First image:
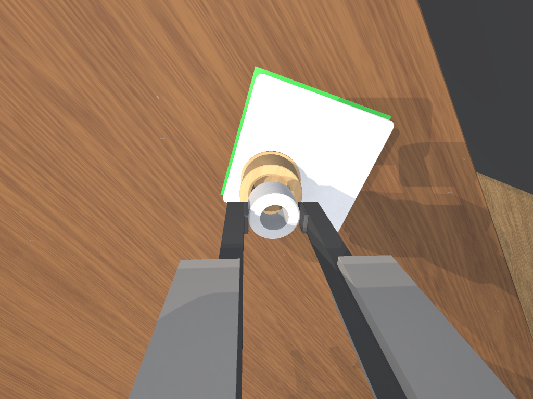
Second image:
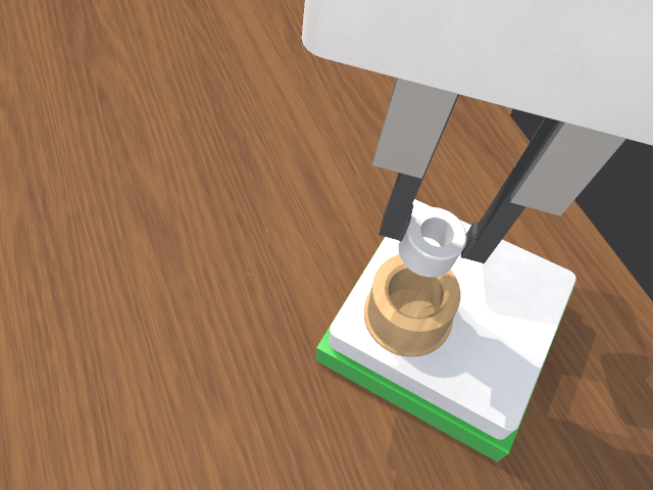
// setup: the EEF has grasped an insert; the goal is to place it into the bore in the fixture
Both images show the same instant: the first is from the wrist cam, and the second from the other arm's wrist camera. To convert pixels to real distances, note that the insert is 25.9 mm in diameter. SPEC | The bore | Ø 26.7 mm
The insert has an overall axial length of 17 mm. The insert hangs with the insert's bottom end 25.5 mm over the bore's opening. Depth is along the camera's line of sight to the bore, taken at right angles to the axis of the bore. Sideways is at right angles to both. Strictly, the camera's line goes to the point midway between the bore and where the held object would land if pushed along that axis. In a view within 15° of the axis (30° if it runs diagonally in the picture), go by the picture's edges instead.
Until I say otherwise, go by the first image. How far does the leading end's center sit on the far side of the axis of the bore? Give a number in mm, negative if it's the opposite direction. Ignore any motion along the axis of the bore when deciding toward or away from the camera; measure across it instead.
-7

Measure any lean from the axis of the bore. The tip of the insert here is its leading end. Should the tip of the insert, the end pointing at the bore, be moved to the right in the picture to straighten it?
Yes

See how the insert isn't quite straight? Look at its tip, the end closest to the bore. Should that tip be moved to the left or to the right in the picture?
Right
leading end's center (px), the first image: (271, 203)
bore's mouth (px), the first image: (270, 195)
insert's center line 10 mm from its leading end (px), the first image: (273, 211)
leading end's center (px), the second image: (427, 251)
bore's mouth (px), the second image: (416, 290)
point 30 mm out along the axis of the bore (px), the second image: (427, 259)
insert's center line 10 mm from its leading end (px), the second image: (433, 239)
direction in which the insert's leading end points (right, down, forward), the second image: [-0.11, 0.50, 0.86]
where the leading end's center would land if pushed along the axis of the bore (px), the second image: (418, 277)
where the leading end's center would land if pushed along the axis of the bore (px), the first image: (270, 185)
